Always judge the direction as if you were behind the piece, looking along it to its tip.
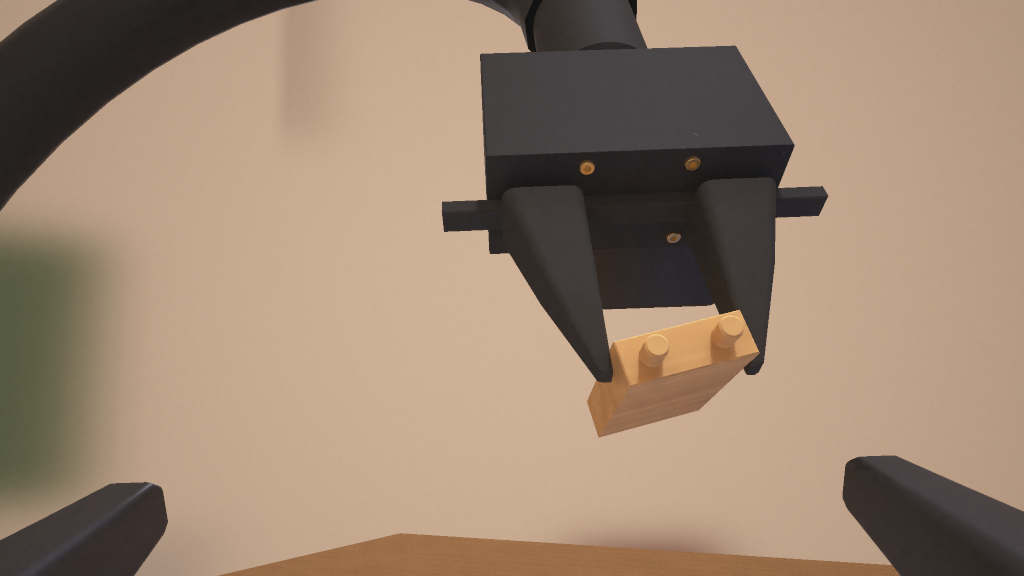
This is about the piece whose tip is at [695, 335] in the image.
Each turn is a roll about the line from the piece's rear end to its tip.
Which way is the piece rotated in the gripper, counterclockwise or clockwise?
Clockwise

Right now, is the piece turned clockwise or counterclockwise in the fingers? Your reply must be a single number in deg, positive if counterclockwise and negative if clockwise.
-12
